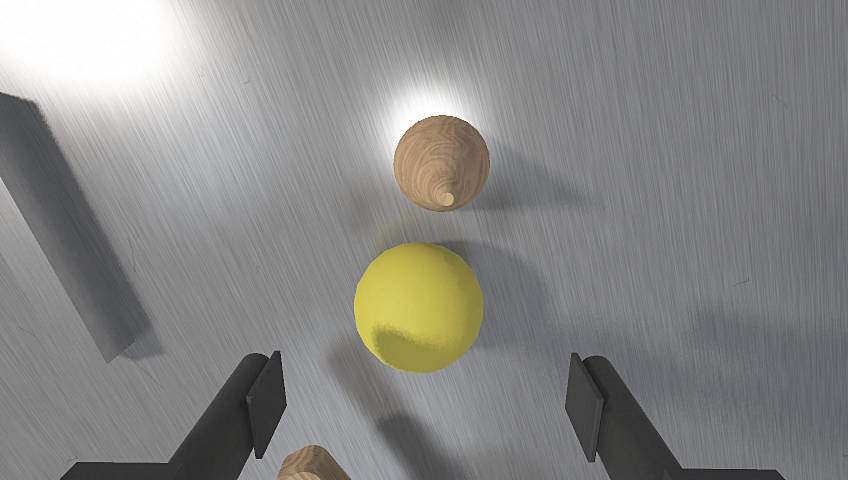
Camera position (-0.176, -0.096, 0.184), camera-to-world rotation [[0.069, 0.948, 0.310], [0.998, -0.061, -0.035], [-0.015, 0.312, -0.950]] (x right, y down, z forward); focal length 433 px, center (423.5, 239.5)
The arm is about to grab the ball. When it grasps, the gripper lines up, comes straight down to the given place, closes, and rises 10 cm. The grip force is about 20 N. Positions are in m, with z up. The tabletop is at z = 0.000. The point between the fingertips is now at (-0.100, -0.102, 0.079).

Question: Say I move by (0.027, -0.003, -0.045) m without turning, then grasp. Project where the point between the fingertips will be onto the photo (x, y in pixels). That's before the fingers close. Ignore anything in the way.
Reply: (424, 367)

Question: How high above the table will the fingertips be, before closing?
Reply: 0.034 m

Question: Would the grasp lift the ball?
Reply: No
